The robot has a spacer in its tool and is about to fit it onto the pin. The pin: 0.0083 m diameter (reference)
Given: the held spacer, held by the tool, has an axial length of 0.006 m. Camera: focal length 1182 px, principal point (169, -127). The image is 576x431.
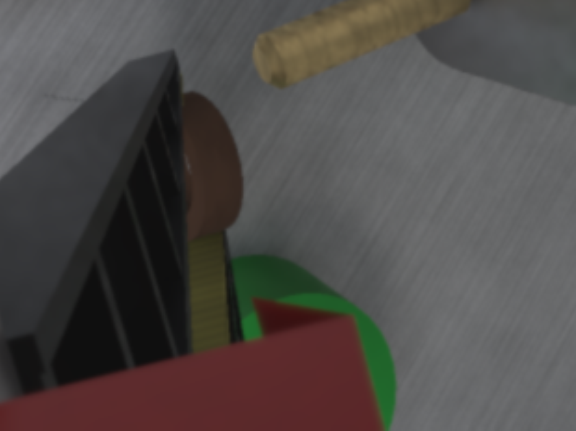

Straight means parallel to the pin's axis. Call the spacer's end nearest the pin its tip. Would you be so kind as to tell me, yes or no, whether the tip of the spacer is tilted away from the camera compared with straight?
Yes
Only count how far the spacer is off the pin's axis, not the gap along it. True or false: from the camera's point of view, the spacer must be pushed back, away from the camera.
False
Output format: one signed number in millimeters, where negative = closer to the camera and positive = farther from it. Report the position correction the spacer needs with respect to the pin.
-9.5
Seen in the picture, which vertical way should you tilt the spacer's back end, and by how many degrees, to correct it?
Down, 6.6°
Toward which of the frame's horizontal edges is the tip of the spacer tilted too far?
Toward the bottom edge
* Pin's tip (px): (262, 65)
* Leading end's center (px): (207, 159)
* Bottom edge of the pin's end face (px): (269, 82)
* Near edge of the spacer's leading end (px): (238, 149)
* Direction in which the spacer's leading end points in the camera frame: [0.87, -0.13, 0.47]
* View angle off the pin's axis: 69.1°
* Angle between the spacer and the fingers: 60.0°
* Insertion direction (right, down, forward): [0.89, -0.30, 0.34]
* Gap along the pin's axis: 0.99 cm
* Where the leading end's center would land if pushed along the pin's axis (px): (266, 133)
